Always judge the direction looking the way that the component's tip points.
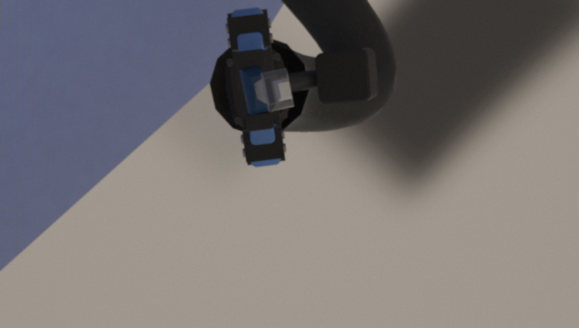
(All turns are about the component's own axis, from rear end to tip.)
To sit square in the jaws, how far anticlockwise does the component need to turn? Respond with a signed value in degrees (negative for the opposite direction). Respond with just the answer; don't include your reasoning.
4
